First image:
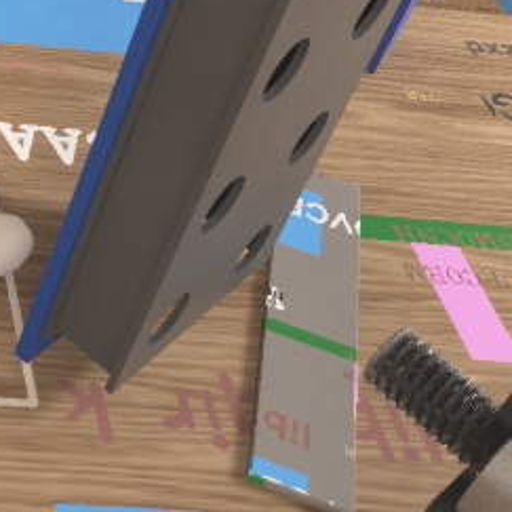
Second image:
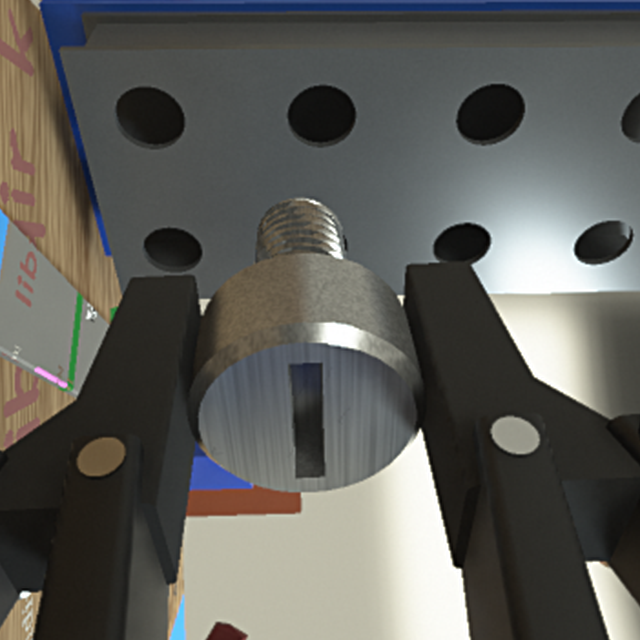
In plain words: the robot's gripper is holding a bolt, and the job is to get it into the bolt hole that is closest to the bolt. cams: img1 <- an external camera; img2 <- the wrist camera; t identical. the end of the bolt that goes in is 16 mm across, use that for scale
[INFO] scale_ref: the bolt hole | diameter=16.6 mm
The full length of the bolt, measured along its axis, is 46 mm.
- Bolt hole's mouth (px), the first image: (223, 204)
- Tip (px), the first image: (385, 351)
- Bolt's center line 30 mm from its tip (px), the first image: (507, 456)
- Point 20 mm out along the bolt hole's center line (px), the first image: (296, 257)
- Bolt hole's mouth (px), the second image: (321, 117)
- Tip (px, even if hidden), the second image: (299, 233)
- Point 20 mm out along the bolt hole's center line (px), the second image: (326, 162)
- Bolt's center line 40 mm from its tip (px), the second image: (306, 391)
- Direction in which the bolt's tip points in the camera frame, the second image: [-0.04, -0.56, 0.83]
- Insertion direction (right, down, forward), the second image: [-0.04, -0.66, 0.75]
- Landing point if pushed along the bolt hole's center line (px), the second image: (294, 114)
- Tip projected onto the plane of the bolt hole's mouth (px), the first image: (212, 225)

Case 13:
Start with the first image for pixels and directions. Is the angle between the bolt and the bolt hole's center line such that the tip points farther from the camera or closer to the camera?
Farther

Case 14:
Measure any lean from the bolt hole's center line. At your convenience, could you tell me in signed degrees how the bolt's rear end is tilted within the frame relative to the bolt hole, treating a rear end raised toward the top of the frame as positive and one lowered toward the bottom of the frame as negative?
-5°

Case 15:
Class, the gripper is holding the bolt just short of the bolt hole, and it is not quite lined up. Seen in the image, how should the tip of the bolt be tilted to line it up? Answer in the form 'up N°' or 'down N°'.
down 5°

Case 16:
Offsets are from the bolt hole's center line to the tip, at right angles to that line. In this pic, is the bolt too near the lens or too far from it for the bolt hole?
Too far
